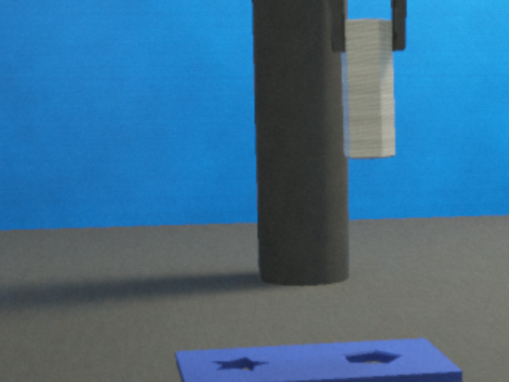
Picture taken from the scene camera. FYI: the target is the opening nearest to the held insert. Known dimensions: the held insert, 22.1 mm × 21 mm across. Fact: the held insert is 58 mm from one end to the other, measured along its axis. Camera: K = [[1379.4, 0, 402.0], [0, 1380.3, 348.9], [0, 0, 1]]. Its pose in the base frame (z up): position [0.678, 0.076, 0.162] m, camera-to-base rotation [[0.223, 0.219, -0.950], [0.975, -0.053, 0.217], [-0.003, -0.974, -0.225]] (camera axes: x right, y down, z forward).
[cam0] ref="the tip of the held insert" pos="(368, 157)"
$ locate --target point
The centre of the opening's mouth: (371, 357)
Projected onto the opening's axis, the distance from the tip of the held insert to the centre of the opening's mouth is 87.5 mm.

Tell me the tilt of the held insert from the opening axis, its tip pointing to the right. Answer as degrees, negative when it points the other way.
1
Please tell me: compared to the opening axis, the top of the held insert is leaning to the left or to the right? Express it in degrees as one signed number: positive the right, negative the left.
-1
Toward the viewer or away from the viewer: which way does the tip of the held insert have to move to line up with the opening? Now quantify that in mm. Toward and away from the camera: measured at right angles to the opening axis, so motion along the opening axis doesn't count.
Can't tell exactly from this view: probably between 12 mm toward and 0 mm. I'd look again from closer, or from another side.
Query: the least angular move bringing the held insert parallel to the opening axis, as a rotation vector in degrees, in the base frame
[-1, 2, 0]
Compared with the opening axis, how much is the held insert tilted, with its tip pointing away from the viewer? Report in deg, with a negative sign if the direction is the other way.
-2
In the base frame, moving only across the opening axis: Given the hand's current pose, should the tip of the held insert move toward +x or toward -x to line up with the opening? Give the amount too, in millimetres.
2 mm +x
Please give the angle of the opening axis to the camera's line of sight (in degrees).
77
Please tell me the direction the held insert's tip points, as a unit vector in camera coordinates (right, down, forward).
[0.02, 0.98, 0.19]
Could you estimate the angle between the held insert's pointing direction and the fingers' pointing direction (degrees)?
0
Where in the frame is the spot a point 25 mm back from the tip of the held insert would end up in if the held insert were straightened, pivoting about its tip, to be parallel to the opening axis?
(368, 98)
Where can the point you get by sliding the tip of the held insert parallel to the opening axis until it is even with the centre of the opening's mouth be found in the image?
(370, 356)
